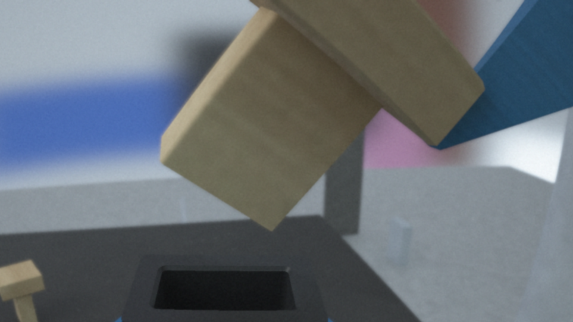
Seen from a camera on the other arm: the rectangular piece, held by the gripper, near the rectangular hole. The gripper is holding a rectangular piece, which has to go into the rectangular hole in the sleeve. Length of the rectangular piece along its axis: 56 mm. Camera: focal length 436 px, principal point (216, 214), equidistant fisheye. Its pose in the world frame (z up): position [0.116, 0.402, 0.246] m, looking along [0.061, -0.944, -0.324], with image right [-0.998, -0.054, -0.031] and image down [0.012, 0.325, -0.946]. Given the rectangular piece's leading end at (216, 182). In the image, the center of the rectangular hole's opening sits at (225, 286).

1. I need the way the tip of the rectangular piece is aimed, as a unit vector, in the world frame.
[0.63, -0.09, -0.77]
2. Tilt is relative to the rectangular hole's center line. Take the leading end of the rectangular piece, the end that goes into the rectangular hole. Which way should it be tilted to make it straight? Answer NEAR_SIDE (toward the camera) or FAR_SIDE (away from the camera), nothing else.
NEAR_SIDE
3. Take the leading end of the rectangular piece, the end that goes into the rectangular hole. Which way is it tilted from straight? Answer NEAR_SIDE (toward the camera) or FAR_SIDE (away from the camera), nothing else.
FAR_SIDE
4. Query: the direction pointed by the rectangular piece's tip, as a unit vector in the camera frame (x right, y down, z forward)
[-0.60, 0.71, 0.37]
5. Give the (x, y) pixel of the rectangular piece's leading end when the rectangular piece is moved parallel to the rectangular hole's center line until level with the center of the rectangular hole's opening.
(216, 262)
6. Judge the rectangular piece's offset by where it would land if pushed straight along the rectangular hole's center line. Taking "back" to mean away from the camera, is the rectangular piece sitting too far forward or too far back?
too far back
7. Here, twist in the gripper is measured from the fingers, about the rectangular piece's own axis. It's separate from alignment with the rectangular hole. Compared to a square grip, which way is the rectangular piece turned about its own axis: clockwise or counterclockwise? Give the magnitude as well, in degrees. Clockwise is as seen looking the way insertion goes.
Counterclockwise, 29 degrees
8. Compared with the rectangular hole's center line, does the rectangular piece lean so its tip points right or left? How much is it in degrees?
Left, 37 degrees
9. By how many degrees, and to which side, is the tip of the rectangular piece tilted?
37° to the left
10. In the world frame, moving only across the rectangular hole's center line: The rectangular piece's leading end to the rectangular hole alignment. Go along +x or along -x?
-x
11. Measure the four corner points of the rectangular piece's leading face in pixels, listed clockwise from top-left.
(161, 134), (261, 198), (273, 232), (159, 162)
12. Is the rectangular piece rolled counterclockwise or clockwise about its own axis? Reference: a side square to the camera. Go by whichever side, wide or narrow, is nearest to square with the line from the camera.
Counterclockwise
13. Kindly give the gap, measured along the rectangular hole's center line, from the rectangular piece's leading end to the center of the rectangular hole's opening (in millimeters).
21.8 mm
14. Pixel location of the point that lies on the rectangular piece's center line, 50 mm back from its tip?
(356, 14)
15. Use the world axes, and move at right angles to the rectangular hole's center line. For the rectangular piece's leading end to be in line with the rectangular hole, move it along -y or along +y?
+y
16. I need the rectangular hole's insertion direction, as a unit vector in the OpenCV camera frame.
[0.00, 0.91, 0.42]
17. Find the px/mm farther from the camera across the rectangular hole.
2.4
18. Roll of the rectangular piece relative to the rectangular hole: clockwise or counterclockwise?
Counterclockwise
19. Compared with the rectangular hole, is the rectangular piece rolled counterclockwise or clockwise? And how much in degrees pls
Counterclockwise, 8 degrees
